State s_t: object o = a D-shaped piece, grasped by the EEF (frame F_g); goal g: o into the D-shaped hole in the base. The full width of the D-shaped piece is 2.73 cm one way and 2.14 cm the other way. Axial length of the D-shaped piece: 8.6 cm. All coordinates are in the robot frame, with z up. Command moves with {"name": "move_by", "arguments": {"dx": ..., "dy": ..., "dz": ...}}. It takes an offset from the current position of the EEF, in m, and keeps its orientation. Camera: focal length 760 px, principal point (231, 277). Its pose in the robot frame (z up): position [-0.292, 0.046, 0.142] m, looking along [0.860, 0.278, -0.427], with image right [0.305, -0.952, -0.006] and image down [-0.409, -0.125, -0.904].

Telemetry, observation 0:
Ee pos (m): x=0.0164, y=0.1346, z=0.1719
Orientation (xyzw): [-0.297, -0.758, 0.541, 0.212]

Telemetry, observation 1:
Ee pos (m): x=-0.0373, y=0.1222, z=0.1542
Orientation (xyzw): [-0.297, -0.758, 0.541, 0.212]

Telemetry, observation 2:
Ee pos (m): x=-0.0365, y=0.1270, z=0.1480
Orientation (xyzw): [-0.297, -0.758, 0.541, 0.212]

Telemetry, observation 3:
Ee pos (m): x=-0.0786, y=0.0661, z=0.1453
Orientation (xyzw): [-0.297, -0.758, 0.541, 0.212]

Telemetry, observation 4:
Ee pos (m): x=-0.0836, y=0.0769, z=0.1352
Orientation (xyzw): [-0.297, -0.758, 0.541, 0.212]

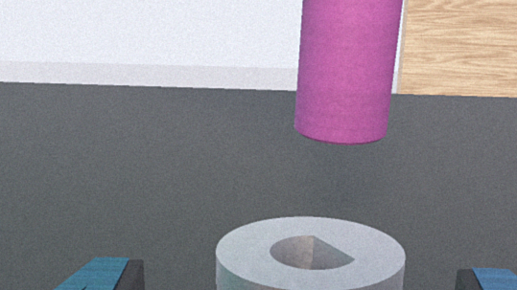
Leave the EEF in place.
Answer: {"name": "move_by", "arguments": {"dx": 0.0000, "dy": 0.0000, "dz": 0.0000}}
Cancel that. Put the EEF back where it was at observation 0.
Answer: {"name": "move_by", "arguments": {"dx": 0.1000, "dy": 0.0577, "dz": 0.0367}}
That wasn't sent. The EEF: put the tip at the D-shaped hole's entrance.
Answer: {"name": "move_by", "arguments": {"dx": -0.0003, "dy": 0.0064, "dz": -0.0391}}
